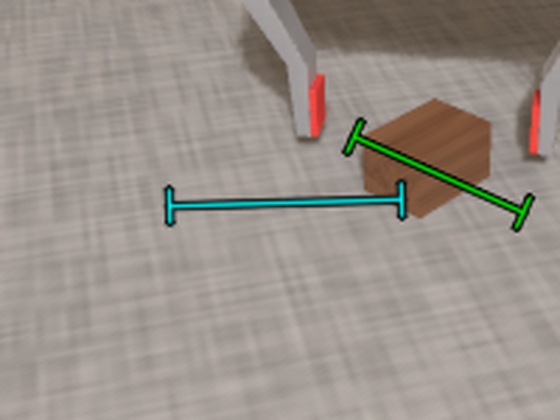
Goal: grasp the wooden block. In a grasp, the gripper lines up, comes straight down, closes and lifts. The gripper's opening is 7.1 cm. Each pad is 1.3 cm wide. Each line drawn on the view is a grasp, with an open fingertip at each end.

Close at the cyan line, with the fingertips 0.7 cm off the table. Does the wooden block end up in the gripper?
No
